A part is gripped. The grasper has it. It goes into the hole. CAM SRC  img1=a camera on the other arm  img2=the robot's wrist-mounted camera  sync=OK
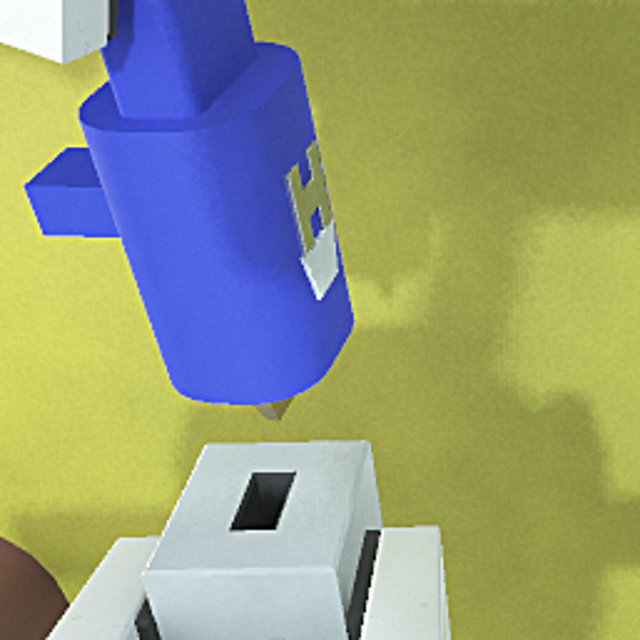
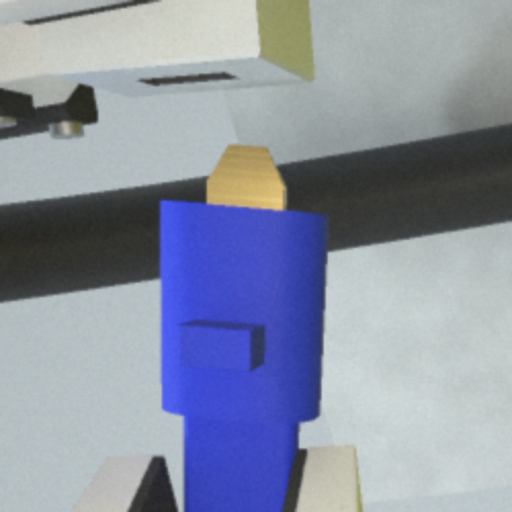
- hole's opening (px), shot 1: (264, 500)
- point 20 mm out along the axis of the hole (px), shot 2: (210, 284)

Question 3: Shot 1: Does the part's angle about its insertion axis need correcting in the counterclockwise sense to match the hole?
Yes.
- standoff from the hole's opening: 6.4 mm

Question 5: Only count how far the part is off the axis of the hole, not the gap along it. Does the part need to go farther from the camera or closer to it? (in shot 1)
Closer to the camera, by 4.3 mm.

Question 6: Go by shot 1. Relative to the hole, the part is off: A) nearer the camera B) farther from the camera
B
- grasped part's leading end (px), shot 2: (248, 146)

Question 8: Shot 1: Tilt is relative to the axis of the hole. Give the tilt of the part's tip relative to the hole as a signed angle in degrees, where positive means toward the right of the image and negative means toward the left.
+4°
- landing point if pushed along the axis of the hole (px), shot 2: (241, 77)

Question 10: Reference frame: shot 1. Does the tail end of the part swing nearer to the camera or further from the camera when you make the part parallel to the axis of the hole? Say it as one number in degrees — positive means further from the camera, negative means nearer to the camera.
6

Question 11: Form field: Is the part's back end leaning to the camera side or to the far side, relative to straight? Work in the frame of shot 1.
The back end leans 6° to the camera side.
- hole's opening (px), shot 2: (188, 79)
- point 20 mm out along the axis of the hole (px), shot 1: (215, 281)

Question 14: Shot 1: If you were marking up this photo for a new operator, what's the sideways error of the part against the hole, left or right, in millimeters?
Right, 3.1 mm

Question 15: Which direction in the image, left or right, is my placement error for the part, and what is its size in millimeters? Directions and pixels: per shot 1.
Right, 3.1 mm
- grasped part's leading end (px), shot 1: (281, 407)
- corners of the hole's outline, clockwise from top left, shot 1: (255, 474), (292, 473), (273, 527), (233, 528)
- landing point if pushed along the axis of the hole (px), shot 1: (293, 470)
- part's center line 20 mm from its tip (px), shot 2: (244, 341)
